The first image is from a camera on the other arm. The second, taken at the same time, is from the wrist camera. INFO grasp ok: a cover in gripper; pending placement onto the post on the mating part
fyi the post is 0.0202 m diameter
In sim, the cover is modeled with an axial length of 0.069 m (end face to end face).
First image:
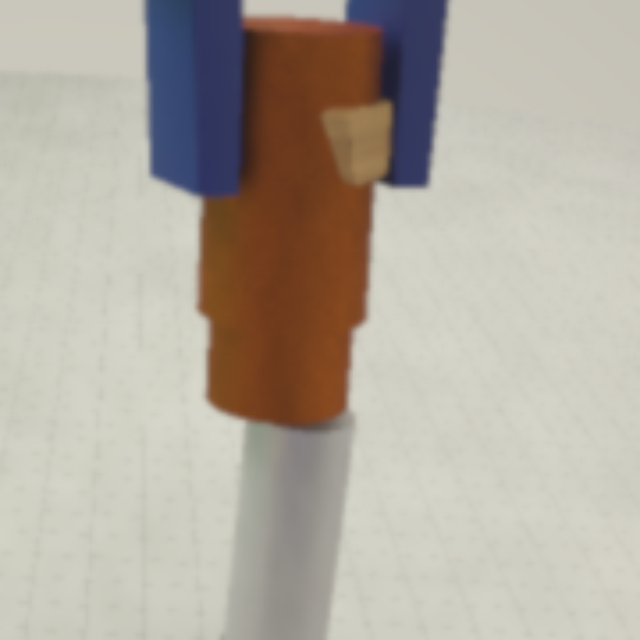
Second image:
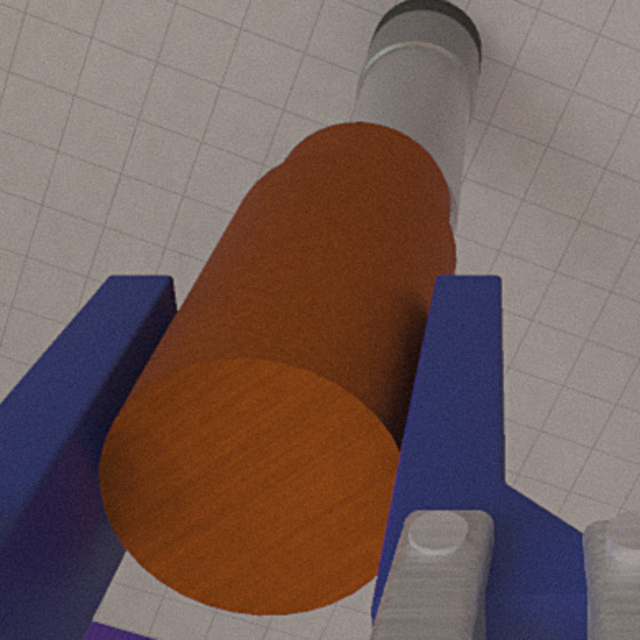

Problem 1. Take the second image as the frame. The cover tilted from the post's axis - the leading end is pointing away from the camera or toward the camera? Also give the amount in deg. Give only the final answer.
away, 1°
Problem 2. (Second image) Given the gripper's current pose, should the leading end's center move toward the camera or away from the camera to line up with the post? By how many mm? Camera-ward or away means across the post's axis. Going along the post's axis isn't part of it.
away, 1.5 mm
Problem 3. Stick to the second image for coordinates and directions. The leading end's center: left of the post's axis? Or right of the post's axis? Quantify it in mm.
left, 4.4 mm
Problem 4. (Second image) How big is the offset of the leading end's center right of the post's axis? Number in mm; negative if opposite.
-4.4
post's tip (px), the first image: (301, 411)
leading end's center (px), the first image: (276, 401)
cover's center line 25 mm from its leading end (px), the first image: (284, 268)
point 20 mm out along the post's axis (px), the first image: (312, 306)
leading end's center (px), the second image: (362, 203)
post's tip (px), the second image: (390, 215)
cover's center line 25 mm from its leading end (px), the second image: (333, 282)
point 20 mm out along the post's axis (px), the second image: (376, 280)
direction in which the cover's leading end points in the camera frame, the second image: [0.00, -0.37, 0.93]
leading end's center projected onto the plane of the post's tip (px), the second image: (363, 199)
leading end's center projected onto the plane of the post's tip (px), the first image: (276, 408)
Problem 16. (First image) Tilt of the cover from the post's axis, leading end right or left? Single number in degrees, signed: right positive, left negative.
2
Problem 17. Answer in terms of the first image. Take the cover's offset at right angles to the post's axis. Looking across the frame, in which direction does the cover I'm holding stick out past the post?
To the left.
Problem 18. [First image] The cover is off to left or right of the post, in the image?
Left
